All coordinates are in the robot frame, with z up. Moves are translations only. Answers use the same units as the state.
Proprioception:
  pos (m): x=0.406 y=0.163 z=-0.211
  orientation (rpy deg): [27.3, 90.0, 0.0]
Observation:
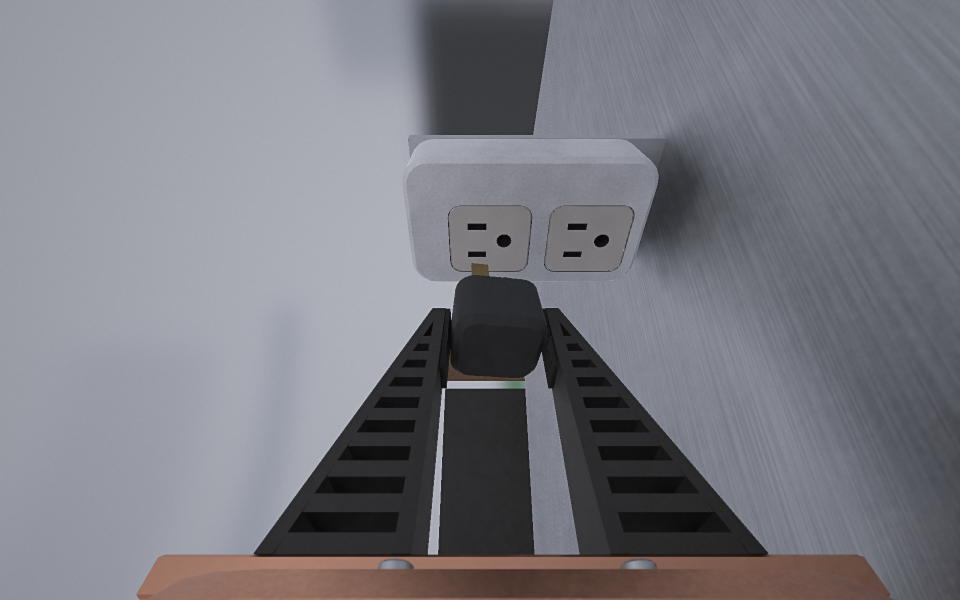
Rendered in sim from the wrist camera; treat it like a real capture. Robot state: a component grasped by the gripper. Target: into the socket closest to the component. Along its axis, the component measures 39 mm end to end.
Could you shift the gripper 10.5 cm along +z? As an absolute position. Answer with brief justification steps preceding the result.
Now at x=0.406 y=0.163 z=-0.211
Move by x=0.000 y=0.000 z=0.105
x: 0.406 + 0.000 = 0.406
y: 0.163 + 0.000 = 0.163
z: -0.211 + 0.105 = -0.106
Answer: x=0.406 y=0.163 z=-0.106
